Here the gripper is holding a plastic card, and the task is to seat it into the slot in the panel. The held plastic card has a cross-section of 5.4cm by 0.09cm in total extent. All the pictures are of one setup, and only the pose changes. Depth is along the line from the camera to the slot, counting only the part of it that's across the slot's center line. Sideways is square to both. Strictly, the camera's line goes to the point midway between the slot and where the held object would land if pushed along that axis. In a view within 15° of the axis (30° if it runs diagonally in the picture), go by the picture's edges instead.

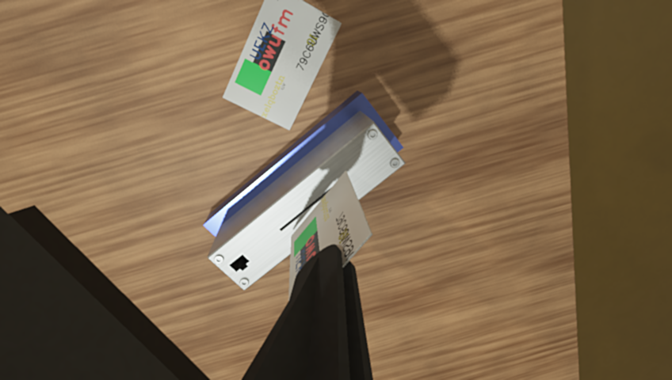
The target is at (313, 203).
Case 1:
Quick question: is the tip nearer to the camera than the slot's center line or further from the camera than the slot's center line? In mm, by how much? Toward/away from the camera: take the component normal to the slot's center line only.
nearer, 1.6 mm
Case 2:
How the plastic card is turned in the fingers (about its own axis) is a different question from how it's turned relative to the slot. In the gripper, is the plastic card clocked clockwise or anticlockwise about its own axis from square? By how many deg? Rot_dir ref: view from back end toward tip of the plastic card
anticlockwise, 12 degrees

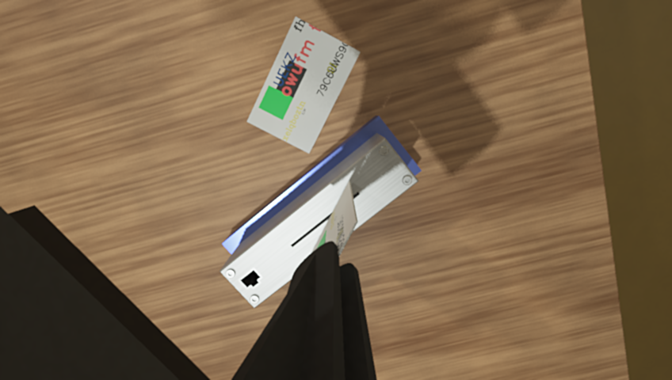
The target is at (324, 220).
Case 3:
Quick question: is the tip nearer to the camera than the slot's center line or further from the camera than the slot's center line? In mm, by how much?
nearer, 1.6 mm
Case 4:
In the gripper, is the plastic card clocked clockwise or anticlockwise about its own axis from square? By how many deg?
anticlockwise, 24 degrees

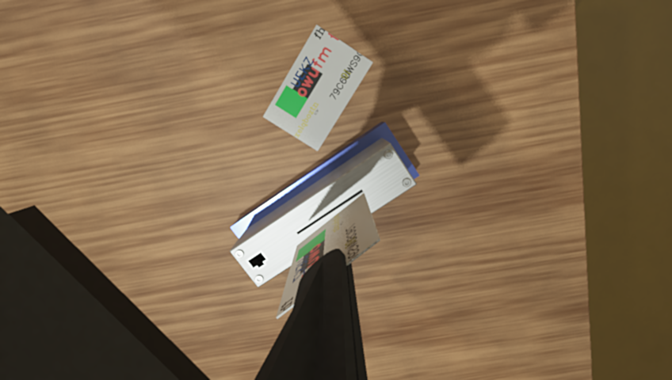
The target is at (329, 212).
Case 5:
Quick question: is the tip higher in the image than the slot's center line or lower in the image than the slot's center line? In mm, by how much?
higher, 2.9 mm
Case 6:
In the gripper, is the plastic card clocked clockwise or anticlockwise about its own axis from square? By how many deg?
0 degrees

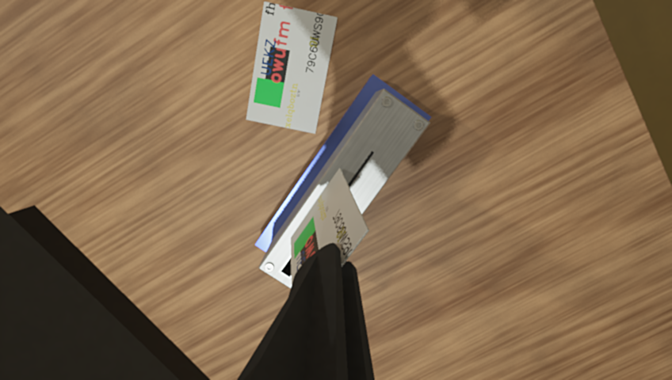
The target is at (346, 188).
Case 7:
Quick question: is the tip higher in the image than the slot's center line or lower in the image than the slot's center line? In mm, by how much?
lower, 9.3 mm
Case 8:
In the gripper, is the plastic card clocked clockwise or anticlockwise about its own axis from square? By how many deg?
anticlockwise, 16 degrees

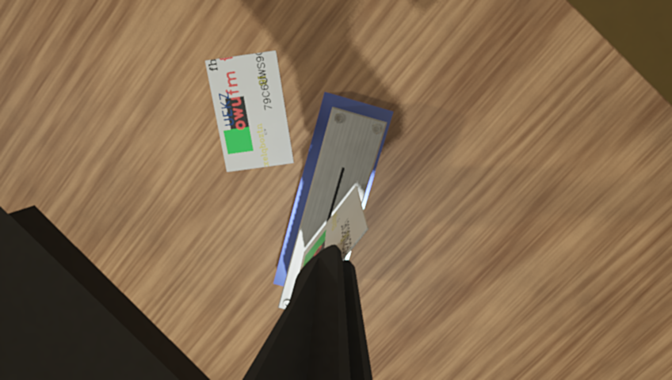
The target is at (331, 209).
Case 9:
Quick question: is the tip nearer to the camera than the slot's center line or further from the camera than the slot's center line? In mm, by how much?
further, 5.5 mm
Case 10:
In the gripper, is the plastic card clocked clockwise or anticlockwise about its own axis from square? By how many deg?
anticlockwise, 14 degrees

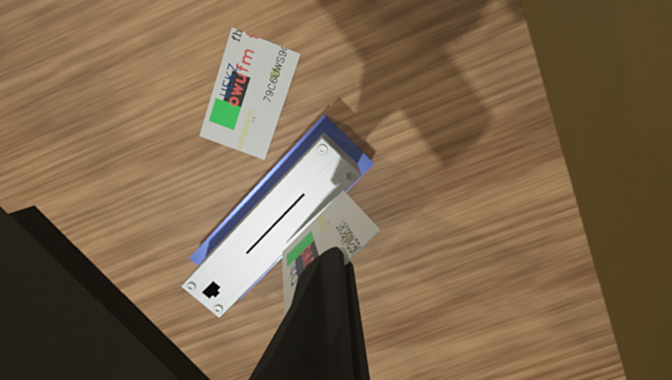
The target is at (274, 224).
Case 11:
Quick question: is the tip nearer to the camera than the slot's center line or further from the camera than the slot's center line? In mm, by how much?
nearer, 12.0 mm
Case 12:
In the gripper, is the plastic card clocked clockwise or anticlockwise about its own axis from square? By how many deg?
anticlockwise, 5 degrees

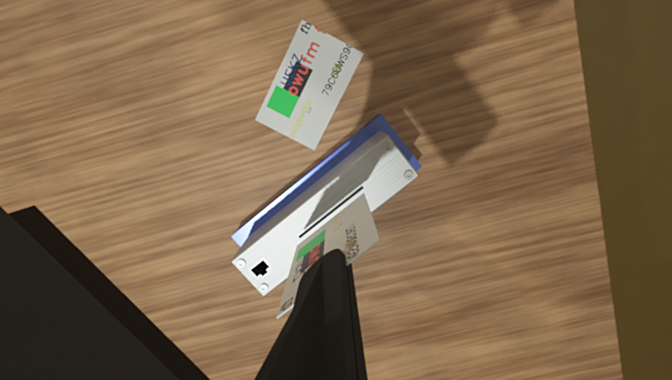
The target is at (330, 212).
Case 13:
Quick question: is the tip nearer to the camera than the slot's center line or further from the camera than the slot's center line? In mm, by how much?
0.0 mm
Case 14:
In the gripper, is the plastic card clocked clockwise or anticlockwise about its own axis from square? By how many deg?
0 degrees

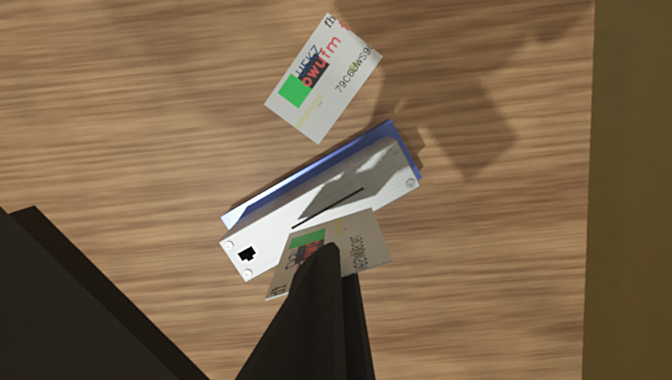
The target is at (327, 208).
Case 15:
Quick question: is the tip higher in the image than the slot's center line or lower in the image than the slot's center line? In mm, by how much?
lower, 3.7 mm
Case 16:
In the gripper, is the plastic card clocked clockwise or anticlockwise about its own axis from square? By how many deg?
clockwise, 21 degrees
